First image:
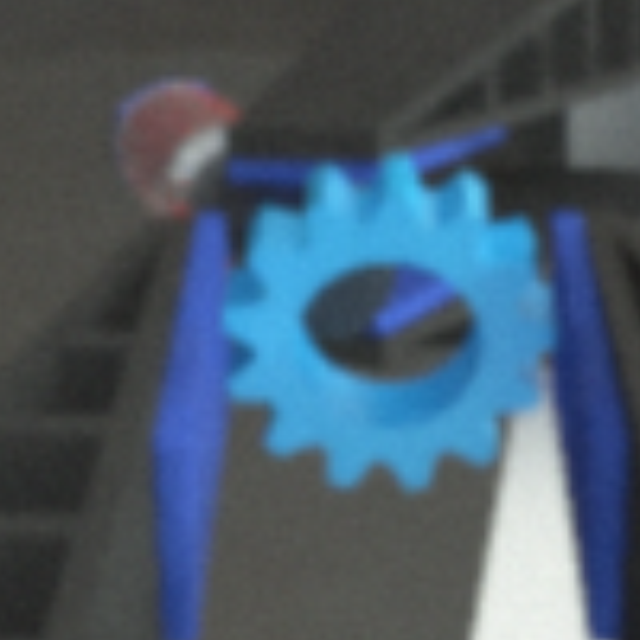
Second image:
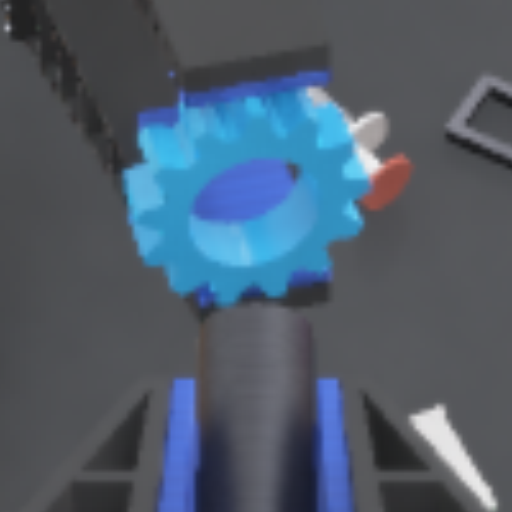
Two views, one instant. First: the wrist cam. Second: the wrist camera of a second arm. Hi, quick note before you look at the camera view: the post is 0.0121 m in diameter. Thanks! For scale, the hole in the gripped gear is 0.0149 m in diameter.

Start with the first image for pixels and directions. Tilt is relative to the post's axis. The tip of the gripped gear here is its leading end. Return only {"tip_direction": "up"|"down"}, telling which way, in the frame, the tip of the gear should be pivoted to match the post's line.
{"tip_direction": "down"}

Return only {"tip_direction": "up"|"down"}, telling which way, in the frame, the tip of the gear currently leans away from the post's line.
{"tip_direction": "up"}

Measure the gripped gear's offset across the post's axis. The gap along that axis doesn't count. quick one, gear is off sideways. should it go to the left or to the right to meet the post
to the left

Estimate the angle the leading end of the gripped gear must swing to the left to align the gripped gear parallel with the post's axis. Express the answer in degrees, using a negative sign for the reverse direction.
13
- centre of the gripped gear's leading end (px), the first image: (388, 304)
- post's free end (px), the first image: (331, 273)
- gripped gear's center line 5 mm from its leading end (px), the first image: (388, 332)
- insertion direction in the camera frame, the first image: [-0.24, -0.14, 0.96]
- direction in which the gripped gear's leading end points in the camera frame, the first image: [0.00, -0.40, 0.92]
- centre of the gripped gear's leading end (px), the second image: (255, 213)
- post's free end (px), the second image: (256, 334)
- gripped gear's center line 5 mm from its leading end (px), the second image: (243, 185)
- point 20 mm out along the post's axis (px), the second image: (256, 181)
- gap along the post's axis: 14.5 mm
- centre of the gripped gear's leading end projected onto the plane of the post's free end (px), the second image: (255, 326)
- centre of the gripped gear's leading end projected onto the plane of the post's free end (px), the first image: (349, 273)

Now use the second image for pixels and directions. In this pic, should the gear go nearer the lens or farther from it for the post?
Farther

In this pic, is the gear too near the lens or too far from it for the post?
Too near
